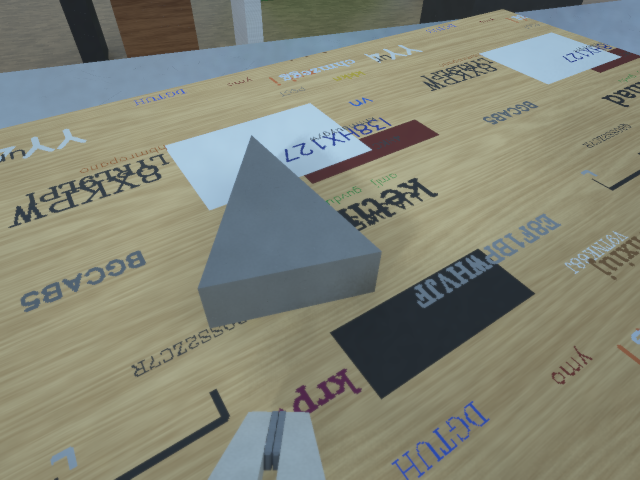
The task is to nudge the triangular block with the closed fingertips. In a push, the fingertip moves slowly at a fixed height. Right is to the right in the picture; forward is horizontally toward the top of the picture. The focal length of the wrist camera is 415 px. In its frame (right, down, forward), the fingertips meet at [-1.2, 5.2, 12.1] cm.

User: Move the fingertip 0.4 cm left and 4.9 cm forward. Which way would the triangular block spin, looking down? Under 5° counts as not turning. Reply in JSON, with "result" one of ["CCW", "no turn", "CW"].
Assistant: {"result": "no turn"}
